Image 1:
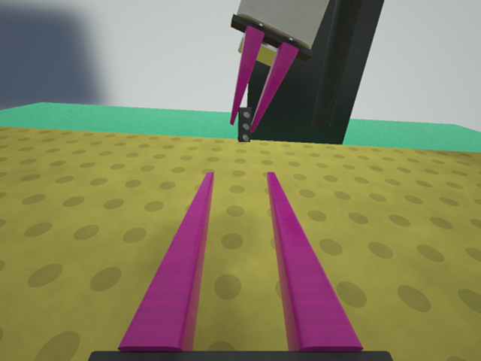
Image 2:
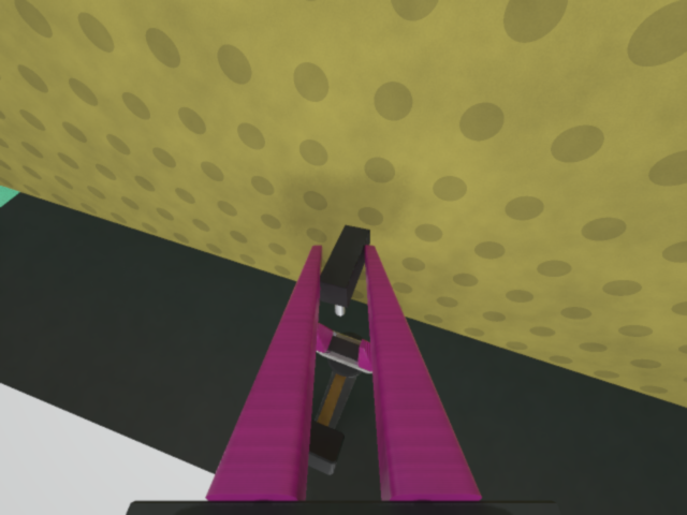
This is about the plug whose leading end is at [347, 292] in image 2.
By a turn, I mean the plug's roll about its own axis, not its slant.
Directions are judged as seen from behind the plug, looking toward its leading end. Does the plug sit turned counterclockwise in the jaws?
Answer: no
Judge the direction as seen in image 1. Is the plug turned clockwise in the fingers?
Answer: no
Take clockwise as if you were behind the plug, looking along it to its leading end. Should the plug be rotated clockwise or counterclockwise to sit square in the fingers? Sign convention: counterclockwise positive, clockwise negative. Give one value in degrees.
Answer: 18.7
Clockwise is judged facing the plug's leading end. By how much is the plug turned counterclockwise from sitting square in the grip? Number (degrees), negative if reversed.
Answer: 18.7
